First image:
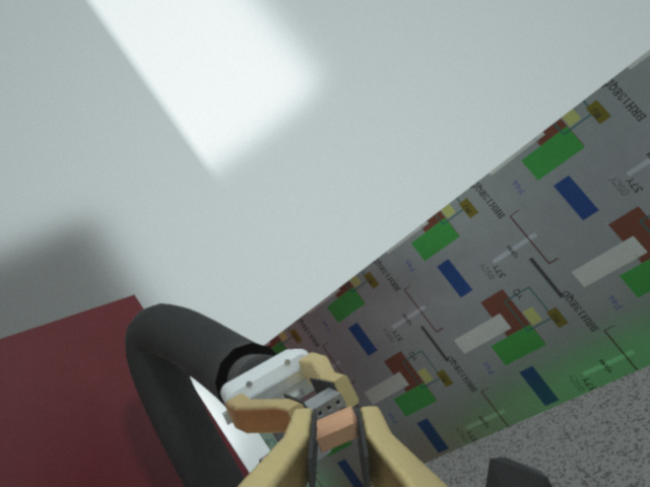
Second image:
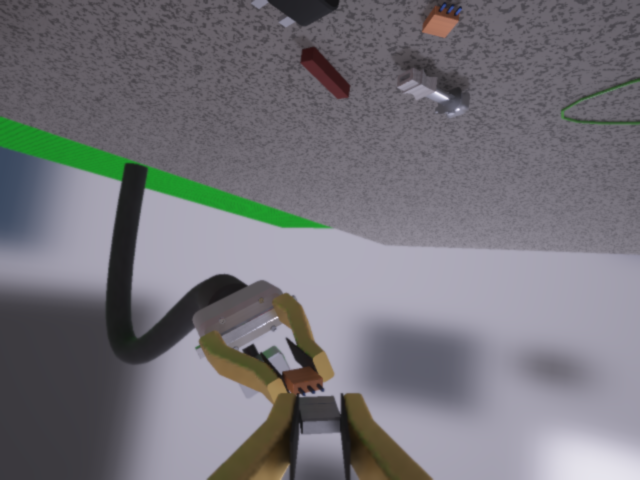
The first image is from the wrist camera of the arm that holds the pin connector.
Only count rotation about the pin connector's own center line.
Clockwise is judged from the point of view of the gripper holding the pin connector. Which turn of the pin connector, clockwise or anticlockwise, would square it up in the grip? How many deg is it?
21.5° clockwise
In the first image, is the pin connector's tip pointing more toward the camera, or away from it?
away
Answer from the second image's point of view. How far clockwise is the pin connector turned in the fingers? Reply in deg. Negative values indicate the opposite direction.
21.5
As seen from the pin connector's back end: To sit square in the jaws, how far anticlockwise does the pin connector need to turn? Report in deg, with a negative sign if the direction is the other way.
-21.5
